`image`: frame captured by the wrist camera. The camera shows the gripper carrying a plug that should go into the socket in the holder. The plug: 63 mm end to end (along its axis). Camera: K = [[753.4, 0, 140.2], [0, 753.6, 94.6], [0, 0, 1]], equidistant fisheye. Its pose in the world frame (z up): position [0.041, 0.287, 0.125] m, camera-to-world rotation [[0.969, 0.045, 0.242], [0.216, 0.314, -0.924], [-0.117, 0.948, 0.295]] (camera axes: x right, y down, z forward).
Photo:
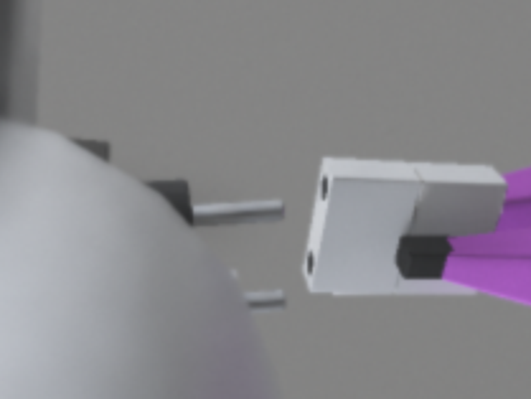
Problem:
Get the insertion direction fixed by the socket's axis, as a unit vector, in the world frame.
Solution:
[0.97, 0.24, -0.06]
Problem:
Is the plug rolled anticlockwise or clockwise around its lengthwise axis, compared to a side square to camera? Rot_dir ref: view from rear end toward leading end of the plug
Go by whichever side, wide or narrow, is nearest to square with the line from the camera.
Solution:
clockwise
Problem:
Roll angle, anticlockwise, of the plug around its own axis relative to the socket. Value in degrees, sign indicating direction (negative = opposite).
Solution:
15
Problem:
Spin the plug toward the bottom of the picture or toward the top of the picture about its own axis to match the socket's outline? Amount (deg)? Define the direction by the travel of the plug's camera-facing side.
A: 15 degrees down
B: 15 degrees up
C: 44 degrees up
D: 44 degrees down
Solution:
A
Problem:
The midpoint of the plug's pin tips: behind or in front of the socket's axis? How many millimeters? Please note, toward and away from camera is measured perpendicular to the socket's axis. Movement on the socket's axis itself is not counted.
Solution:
Can't tell exactly from this view: somewhere between 15.0 mm in front and 5.0 mm in front. A closer look or another angle would help.
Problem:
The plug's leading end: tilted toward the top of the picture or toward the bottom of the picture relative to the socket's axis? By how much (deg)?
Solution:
up, 7 degrees
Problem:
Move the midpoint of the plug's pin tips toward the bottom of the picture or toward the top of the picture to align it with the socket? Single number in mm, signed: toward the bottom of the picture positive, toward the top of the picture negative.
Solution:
-6.5
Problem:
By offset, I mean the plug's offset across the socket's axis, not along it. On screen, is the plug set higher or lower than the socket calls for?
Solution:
lower
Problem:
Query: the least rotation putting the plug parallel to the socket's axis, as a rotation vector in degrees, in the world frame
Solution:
[2, -7, 0]
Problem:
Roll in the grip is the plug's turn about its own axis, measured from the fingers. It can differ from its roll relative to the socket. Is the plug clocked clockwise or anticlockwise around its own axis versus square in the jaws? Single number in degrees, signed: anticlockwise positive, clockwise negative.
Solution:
5
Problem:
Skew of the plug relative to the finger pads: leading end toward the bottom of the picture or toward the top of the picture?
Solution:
up
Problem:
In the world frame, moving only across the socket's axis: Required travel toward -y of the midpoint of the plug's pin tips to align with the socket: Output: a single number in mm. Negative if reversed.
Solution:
13.5
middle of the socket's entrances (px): [317, 226]
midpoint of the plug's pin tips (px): [284, 255]
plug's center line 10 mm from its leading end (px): [234, 259]
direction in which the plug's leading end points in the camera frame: [1.00, -0.06, -0.03]
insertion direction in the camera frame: [1.00, 0.07, 0.00]
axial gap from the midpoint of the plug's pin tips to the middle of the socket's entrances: 9.6 mm
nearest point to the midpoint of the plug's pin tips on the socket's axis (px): [274, 224]
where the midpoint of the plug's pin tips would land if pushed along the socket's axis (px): [330, 257]
